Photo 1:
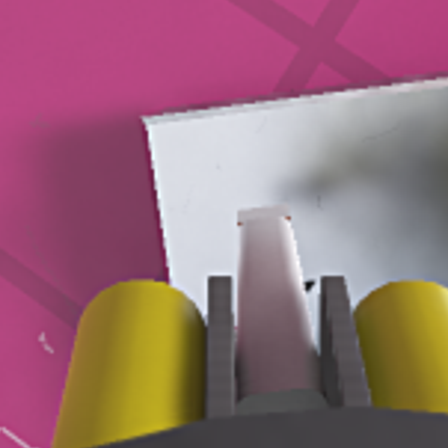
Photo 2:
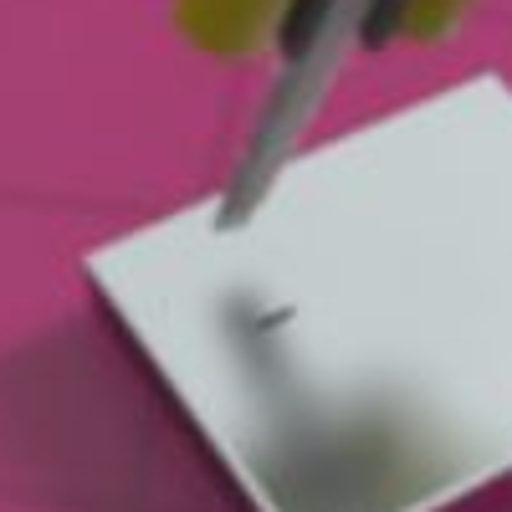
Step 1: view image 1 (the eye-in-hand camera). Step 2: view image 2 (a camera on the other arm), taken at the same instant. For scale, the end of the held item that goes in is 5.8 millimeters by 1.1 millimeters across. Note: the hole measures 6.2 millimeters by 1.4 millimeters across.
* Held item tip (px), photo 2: (231, 226)
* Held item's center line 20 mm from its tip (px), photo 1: (269, 279)
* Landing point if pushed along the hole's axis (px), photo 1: (277, 199)
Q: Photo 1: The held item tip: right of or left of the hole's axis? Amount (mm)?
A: 1.7 mm left
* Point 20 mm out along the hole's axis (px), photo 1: (252, 332)
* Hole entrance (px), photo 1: (291, 288)
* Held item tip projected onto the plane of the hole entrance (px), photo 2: (232, 262)
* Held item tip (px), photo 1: (263, 211)
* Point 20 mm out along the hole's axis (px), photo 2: (276, 215)
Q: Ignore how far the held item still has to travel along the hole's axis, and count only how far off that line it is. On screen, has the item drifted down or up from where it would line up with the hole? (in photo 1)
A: Up
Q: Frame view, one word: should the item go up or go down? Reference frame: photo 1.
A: down
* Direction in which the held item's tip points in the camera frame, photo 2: [-0.30, 0.45, 0.84]
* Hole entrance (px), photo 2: (276, 318)
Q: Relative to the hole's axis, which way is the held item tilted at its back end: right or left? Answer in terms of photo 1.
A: Right
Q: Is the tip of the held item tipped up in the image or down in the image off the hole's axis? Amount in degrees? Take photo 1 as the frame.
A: 9° up
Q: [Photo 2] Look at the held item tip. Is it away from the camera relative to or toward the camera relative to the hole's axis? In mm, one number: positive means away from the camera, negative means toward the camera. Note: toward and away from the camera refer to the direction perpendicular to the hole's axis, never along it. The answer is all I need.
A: 9.0
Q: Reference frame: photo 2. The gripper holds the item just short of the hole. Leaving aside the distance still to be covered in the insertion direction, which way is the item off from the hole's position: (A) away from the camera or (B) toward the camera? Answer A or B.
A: A
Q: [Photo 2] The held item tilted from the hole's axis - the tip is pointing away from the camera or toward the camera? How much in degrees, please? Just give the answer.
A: 3° away
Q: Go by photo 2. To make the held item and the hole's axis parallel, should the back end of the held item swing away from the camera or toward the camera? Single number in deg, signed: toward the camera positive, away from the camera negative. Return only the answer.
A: -3
